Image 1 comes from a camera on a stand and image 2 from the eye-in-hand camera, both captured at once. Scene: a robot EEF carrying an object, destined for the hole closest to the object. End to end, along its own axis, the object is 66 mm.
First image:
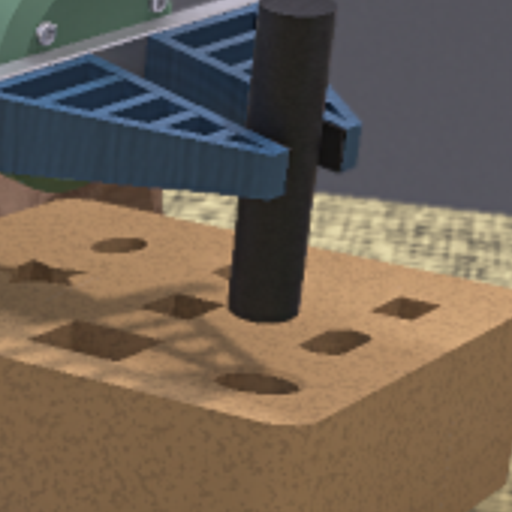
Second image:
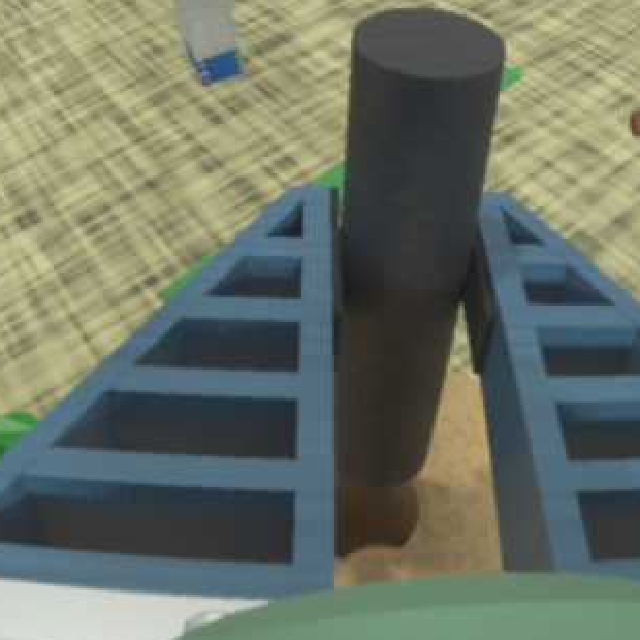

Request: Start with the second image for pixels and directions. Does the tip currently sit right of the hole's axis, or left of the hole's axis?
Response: right

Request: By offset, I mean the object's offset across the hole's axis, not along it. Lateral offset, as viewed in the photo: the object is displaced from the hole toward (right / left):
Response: Right

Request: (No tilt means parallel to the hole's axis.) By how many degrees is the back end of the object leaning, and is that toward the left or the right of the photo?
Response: 10°, toward the right.

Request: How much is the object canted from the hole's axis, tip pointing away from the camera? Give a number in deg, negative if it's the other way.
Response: -5

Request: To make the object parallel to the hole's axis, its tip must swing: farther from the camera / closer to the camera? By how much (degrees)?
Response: farther, 5°

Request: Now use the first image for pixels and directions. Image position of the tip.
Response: [263, 307]

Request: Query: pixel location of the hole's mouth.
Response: [257, 379]

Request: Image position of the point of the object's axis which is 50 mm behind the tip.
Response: [289, 81]

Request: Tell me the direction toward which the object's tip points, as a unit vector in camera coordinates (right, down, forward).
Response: [-0.02, 0.82, 0.58]

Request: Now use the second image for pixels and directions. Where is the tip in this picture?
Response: [376, 445]

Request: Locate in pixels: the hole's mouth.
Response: [362, 507]

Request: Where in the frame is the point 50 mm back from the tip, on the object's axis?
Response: [414, 170]

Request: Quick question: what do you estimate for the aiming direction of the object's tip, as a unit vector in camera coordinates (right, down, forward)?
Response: [0.00, 0.77, 0.64]

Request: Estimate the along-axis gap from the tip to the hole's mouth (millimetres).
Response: 17.0 mm

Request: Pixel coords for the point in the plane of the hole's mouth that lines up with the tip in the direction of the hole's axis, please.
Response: [383, 497]

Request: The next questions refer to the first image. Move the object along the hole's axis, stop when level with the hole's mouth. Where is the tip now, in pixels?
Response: [252, 384]
